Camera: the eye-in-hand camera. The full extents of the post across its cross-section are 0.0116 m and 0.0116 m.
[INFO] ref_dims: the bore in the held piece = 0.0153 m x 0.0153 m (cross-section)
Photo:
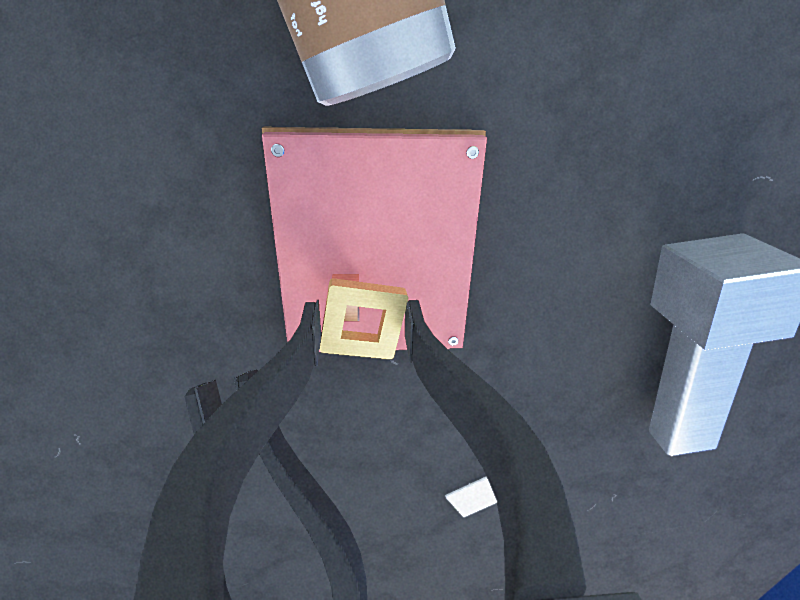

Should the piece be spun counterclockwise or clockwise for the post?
Counterclockwise
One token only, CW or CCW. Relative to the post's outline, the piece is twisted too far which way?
CW
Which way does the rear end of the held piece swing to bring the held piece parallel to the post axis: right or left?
Left
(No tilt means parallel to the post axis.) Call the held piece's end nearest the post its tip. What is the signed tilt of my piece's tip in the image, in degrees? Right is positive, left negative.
-3°
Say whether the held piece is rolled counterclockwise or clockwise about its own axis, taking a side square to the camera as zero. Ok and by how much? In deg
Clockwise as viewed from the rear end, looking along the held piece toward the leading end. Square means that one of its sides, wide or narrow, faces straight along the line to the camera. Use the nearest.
Clockwise, 16 degrees
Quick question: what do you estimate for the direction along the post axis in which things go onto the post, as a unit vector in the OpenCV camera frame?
[-0.09, -0.48, 0.87]
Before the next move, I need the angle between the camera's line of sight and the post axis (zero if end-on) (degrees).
30 degrees
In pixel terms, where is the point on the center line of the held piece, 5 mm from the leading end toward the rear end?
(363, 322)
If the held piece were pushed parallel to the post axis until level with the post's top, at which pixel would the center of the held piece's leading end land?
(362, 311)
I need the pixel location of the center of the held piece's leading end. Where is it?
(362, 315)
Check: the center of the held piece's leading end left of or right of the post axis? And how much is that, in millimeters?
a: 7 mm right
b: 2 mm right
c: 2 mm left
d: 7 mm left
a
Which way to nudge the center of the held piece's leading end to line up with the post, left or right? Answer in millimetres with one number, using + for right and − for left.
-7
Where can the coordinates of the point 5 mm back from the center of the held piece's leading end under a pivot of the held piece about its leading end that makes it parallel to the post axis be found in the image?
(362, 322)
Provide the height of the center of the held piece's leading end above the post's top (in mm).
3 mm
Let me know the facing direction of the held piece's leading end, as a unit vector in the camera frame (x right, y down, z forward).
[-0.14, -0.48, 0.87]
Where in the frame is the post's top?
(344, 310)
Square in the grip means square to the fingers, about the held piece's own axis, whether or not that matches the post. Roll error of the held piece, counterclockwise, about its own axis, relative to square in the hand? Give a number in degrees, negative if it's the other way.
-11
